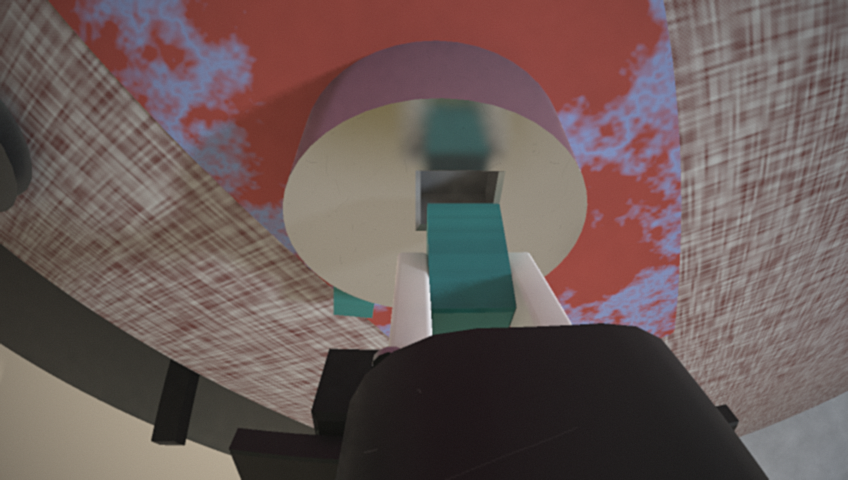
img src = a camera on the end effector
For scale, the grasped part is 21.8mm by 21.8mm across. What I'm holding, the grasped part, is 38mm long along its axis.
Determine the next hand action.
It's lined up and straight, so push it straight in.

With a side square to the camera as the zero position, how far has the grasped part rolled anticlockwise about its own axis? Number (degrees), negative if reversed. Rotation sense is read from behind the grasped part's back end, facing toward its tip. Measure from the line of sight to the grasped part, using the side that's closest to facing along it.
-8

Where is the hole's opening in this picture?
(457, 202)

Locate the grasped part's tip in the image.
(460, 225)

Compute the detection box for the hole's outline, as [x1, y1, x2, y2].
[420, 174, 499, 227]

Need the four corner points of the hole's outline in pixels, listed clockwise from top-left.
(420, 174), (499, 175), (490, 227), (420, 227)

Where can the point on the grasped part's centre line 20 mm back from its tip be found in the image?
(465, 277)

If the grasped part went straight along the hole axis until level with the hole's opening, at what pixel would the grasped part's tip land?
(458, 200)

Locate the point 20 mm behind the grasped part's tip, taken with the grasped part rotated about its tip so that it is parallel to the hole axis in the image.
(465, 277)
